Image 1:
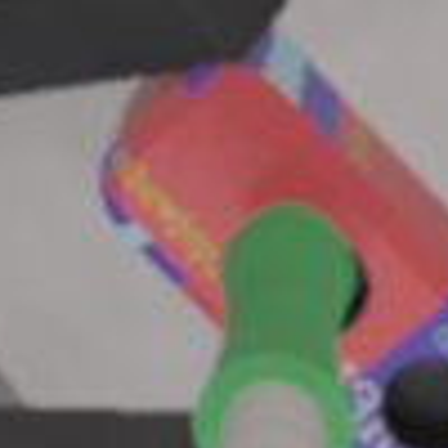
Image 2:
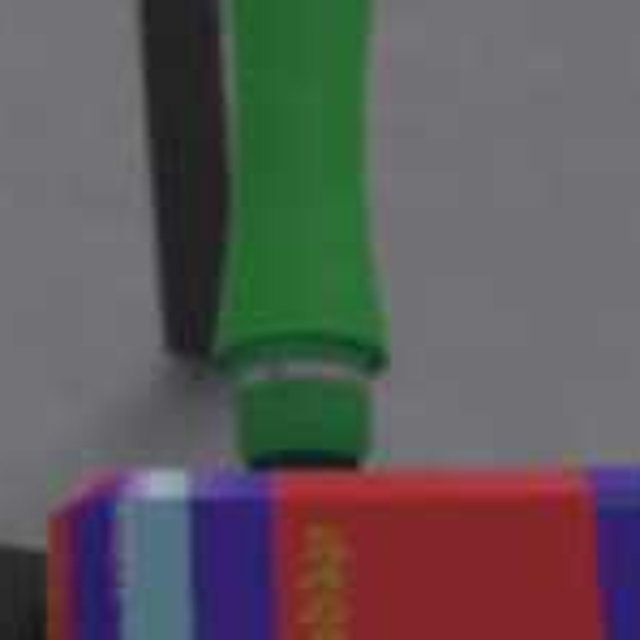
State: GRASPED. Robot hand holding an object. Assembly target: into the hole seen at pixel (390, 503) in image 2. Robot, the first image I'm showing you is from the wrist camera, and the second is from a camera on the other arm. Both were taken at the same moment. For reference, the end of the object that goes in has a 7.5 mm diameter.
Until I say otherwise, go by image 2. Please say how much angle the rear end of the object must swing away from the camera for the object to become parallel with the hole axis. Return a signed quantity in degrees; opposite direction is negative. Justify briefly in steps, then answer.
Leading end at (304, 465)
20 mm back along its center line: (299, 130)
If it were straight, that would be at (296, 129)
The difference has a component of 1.3 px farther from the camera
At about 7.15 px/mm, that's 1.3 / 7.15 = 0.2 mm
Its rear end leans asin(0.2 / 20) = 1° that way, so its leading end points closer to the camera
Answer: -1
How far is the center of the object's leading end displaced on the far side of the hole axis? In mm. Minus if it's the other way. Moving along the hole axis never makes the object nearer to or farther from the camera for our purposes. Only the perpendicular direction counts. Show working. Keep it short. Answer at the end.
Image 2: leading end at (304, 465), hole at (390, 503)
Image 1: leading end at (288, 244), hole at (313, 287)
Let g be the gap along the axis, d the offset away from image 2's camera, and s the offset to the right in image 2
s ≈ -4.6 mm
In image 2 it looks 2.2 mm out along the axis: 0.97 g - 0.25 d - 0.01 s = 2.2
In image 1 it looks -2.2 mm across the axis (right is positive): 0.73 d + 0.69 s = -2.2
Solving: g = 2.6 mm, d = 1.3 mm
Answer: 1.3
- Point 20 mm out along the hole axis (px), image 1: (305, 394)
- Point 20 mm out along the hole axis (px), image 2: (376, 160)
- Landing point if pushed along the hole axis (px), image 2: (306, 512)
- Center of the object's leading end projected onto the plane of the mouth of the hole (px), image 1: (290, 232)
